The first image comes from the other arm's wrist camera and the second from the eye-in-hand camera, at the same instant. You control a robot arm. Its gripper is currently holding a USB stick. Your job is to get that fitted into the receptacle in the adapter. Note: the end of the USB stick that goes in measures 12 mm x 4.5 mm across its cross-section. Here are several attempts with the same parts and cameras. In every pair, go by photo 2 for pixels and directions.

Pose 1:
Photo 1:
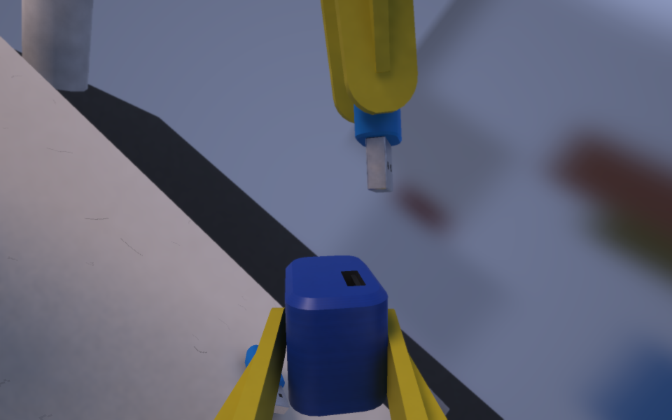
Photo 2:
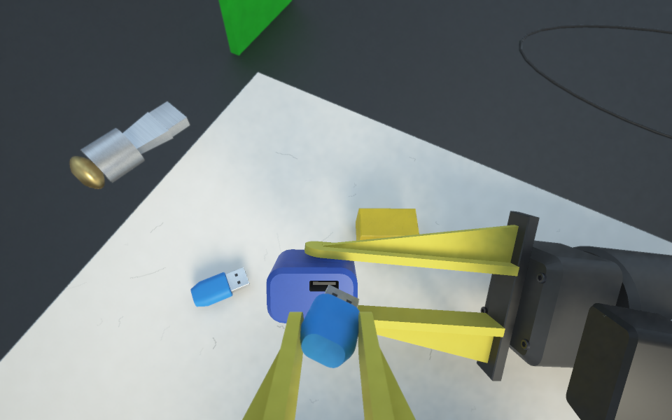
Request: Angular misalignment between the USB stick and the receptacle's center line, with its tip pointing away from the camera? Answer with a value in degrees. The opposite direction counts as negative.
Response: 0
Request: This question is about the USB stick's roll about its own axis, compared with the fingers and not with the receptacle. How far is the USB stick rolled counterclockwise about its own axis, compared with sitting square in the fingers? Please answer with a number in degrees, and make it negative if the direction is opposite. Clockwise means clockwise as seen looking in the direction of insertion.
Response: -23
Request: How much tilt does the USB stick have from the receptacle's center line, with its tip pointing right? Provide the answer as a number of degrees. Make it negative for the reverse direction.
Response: 9
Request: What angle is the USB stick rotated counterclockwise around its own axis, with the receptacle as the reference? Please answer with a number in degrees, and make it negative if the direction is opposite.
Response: -23
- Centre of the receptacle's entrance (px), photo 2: [324, 286]
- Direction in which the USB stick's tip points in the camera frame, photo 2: [0.16, -0.18, 0.97]

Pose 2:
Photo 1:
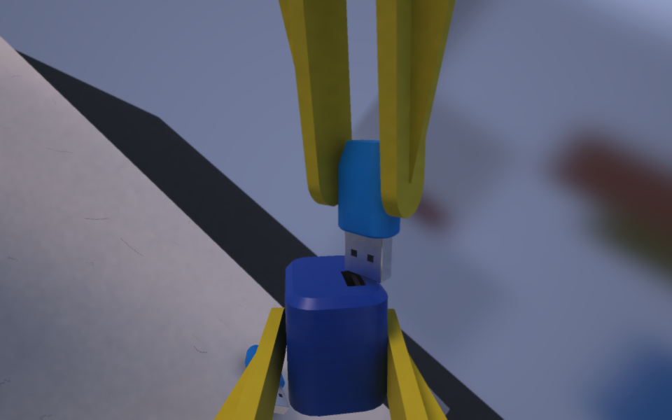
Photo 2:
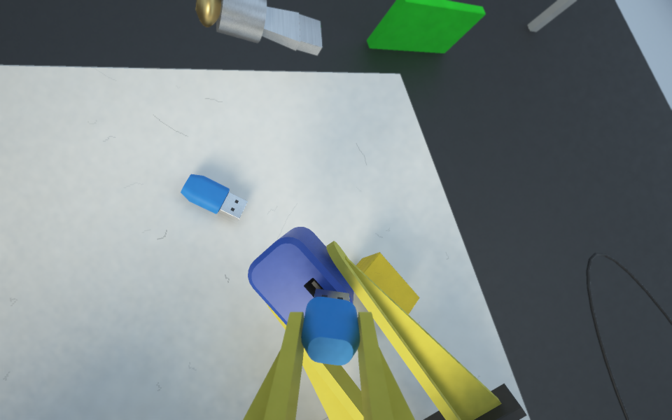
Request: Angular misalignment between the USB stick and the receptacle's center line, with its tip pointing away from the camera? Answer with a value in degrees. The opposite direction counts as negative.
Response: -4
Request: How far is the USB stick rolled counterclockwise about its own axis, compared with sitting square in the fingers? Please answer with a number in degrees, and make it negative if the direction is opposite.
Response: -8
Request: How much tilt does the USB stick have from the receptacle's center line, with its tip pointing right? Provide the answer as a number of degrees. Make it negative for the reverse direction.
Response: -5
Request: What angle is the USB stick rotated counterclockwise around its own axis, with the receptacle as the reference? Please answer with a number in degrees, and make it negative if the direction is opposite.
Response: 39
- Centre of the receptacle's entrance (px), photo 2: [319, 294]
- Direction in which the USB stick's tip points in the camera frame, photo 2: [0.00, -0.18, 0.98]

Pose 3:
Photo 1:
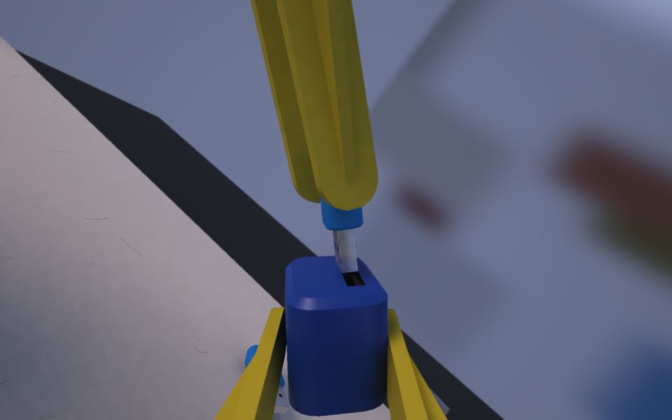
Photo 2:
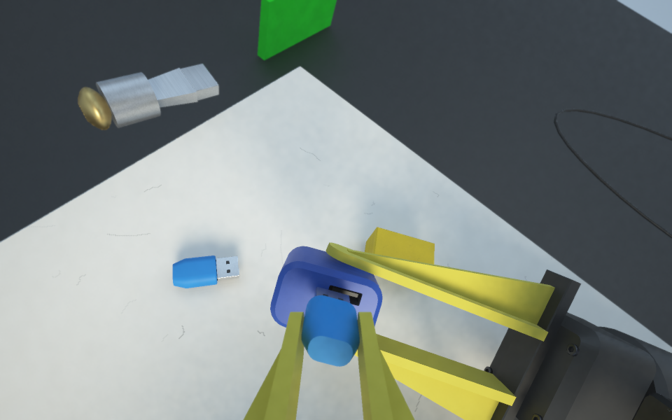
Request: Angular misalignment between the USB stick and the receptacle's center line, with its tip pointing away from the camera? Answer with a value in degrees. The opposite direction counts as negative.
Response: -4
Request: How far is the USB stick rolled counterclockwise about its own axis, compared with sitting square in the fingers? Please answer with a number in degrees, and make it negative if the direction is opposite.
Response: -16
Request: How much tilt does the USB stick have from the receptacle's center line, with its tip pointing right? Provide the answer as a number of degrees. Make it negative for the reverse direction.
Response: 2
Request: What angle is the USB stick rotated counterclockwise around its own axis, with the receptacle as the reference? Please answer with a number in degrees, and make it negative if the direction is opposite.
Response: 0
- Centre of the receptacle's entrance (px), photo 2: [344, 295]
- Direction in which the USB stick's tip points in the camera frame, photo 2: [0.00, -0.18, 0.98]

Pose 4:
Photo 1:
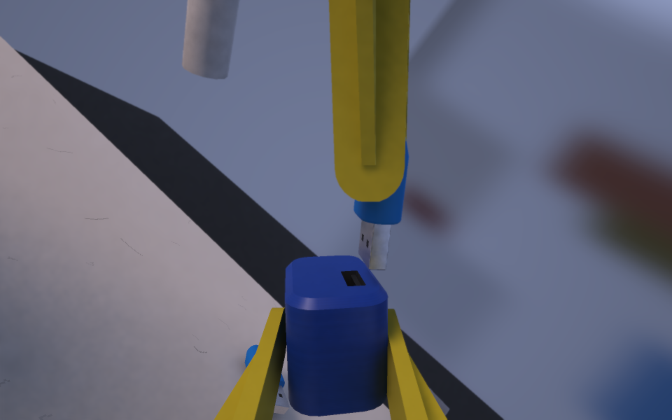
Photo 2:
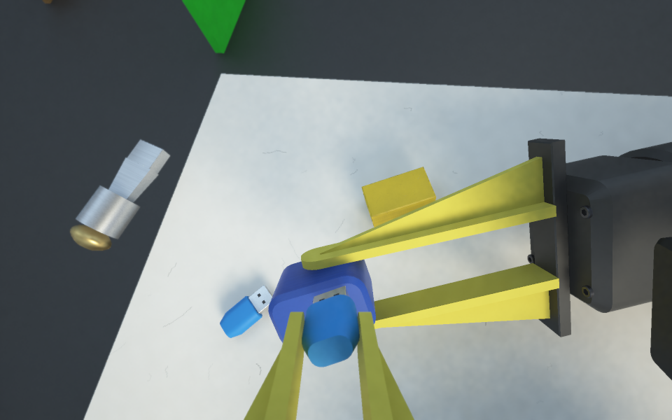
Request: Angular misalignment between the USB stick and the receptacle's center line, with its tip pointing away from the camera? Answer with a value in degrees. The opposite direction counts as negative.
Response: 6
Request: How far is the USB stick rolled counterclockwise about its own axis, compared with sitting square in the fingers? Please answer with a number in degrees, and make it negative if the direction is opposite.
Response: 21
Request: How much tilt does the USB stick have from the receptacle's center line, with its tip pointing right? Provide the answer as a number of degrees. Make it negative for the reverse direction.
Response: -2
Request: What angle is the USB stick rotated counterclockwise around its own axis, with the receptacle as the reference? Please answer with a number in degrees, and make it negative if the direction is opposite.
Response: 2
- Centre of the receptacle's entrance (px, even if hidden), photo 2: [329, 301]
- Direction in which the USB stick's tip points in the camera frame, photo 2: [0.00, -0.18, 0.98]

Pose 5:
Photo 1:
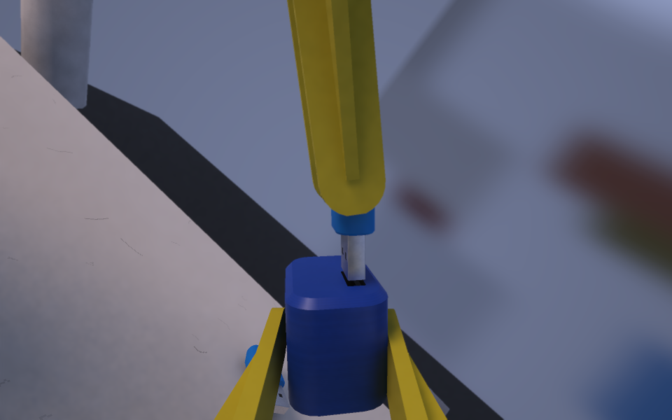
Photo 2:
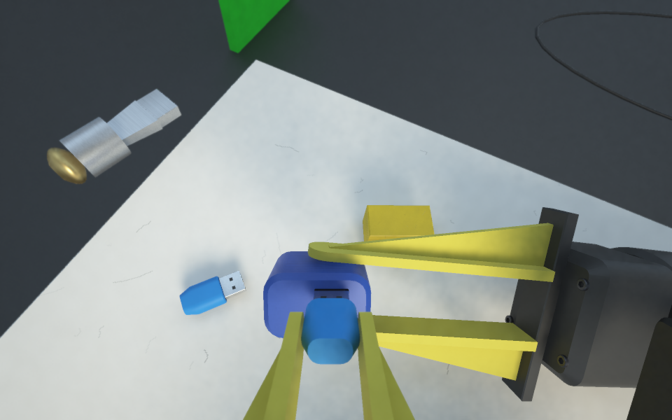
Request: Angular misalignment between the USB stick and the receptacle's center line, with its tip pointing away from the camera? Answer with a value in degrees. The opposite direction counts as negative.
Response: 0
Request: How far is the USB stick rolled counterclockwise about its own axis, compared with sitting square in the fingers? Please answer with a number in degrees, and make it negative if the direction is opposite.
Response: 0
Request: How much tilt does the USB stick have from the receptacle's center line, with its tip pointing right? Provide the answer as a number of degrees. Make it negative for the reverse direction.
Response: 0
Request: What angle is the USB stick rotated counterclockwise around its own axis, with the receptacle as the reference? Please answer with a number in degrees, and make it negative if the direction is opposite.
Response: 0
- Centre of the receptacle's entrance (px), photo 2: [331, 295]
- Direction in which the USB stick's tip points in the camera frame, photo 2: [0.00, -0.18, 0.98]
